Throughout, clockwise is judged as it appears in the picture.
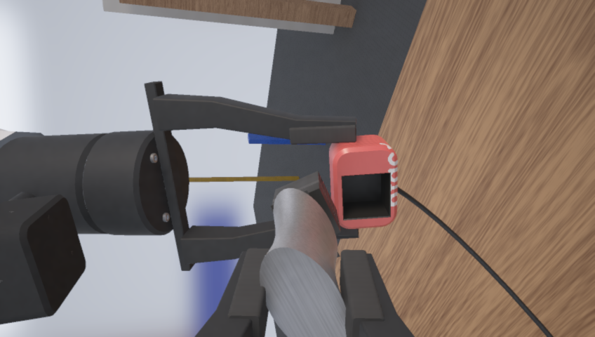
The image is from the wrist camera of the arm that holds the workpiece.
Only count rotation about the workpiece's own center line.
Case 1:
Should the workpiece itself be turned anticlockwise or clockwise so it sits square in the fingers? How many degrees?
26 degrees clockwise
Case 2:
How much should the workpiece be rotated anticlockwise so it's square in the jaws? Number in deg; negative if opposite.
-26
